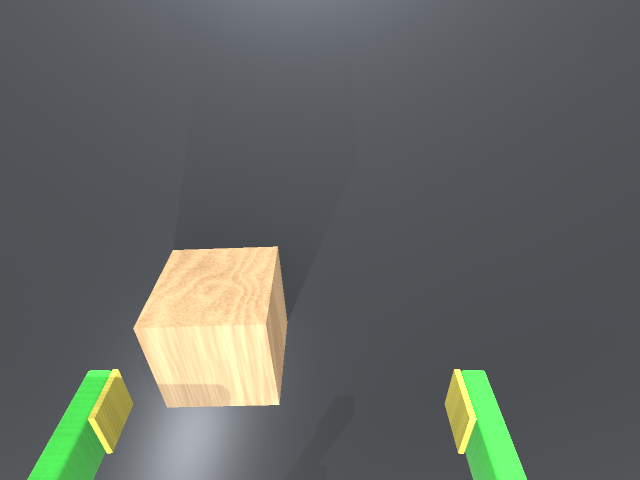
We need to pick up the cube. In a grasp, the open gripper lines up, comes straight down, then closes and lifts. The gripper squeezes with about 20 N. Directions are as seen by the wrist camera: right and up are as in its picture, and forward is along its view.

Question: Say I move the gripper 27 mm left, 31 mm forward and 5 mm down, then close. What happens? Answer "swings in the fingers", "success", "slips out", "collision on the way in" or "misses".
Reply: success

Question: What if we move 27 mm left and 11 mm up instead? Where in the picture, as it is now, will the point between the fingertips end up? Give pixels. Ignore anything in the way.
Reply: (187, 344)
